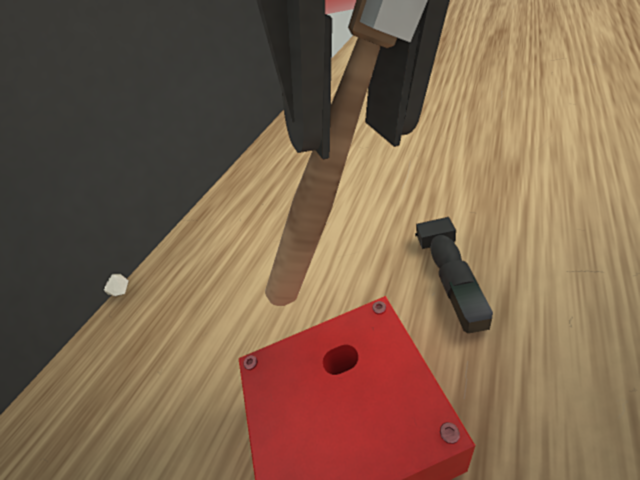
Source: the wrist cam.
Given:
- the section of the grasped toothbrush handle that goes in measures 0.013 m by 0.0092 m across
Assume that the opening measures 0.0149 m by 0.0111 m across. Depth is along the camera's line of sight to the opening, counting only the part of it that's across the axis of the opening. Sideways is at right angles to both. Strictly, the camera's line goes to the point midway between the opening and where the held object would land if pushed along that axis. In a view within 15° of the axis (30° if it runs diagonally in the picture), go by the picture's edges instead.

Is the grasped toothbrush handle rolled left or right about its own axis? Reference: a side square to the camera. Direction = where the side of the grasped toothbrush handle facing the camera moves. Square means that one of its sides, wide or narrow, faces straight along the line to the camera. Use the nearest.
Right

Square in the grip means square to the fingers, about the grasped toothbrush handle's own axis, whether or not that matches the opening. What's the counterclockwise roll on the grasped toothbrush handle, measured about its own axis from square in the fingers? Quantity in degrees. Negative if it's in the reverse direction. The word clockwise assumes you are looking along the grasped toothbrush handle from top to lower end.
-8.1

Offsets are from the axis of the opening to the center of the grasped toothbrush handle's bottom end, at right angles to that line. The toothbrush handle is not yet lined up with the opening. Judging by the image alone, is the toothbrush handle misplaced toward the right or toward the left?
Toward the left

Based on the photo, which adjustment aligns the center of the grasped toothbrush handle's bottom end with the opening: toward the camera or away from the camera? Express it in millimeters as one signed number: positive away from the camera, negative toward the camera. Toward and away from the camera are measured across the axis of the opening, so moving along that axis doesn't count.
-22.5

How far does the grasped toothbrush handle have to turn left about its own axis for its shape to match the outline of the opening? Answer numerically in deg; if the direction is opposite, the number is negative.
-5.2

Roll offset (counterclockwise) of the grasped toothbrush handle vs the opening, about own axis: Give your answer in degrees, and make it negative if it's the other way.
-5.2

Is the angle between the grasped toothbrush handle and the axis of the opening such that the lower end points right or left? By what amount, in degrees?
Left, 31.6 degrees

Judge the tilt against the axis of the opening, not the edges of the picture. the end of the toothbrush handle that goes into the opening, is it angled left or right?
left
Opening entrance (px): [340, 359]
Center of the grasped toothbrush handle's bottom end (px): [279, 300]
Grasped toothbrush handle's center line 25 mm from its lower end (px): [295, 253]
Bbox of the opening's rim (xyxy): [322, 344, 358, 375]
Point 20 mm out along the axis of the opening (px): [329, 334]
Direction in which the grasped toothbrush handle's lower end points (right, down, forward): [-0.30, 0.77, 0.57]
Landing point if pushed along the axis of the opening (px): [295, 329]
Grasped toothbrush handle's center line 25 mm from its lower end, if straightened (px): [255, 259]
